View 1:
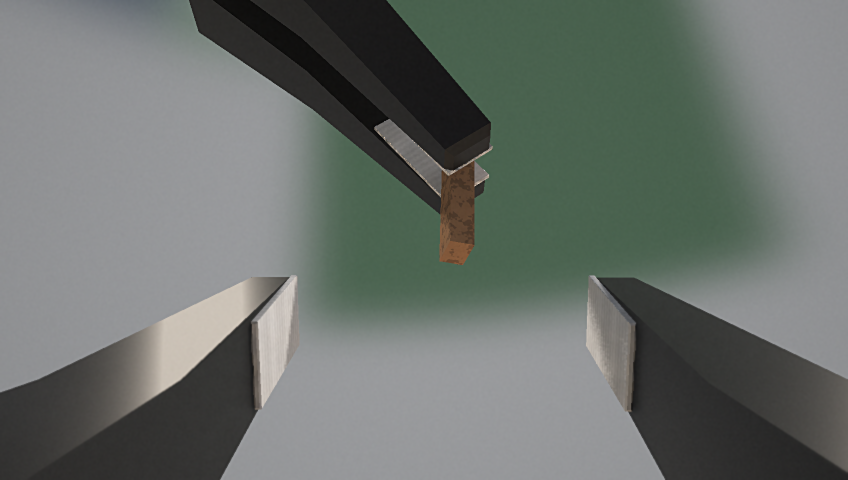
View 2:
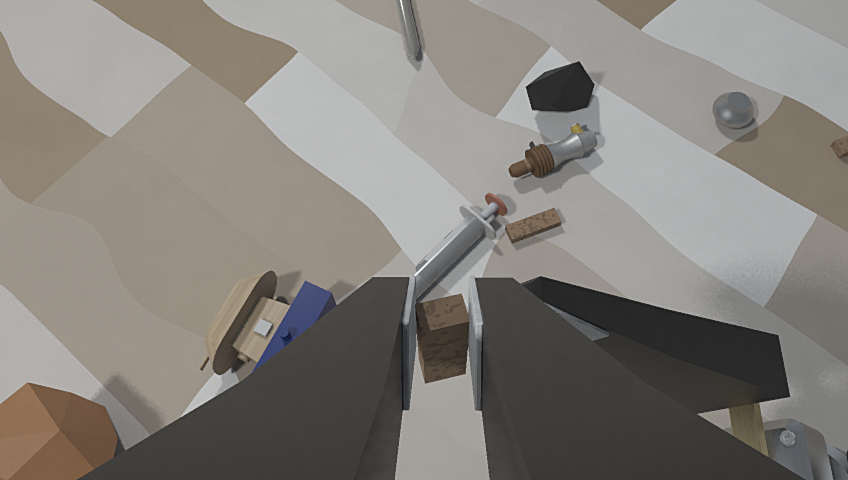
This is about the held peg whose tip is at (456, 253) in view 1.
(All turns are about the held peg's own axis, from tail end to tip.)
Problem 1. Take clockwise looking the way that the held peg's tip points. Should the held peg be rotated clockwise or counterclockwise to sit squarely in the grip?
clockwise
